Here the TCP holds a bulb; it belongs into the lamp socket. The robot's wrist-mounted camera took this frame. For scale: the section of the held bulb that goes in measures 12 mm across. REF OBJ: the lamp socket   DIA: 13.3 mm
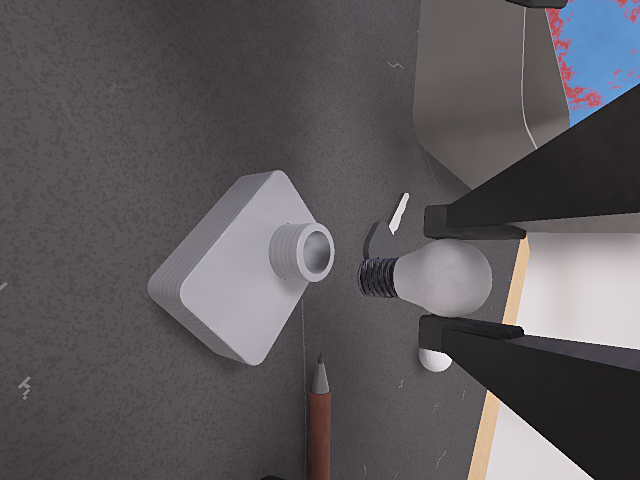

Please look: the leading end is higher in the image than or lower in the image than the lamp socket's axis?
Lower

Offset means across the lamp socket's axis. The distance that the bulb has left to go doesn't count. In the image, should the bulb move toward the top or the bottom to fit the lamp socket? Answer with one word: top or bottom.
top

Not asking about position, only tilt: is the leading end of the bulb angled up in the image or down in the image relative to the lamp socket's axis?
Down

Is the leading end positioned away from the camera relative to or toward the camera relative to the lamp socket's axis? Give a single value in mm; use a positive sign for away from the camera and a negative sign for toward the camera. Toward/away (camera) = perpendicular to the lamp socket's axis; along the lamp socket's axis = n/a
10.0

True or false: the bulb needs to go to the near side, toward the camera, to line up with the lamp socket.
True

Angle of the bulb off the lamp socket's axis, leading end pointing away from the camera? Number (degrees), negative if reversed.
0

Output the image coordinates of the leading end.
(366, 277)

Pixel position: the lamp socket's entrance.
(317, 252)

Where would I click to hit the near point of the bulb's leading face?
(356, 277)

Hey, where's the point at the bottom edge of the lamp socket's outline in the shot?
(316, 274)

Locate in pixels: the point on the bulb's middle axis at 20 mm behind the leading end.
(430, 277)

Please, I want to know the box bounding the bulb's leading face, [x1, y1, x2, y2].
[356, 259, 376, 296]

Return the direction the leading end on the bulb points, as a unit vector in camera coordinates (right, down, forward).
[-0.78, 0.07, 0.62]

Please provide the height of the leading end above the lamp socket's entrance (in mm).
12.0

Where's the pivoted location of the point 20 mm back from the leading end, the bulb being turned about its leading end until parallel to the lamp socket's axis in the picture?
(430, 282)

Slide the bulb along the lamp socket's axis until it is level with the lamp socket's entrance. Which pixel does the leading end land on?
(335, 275)

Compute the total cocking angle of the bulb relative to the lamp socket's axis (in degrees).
4

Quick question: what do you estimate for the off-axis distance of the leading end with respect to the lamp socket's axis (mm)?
12.1
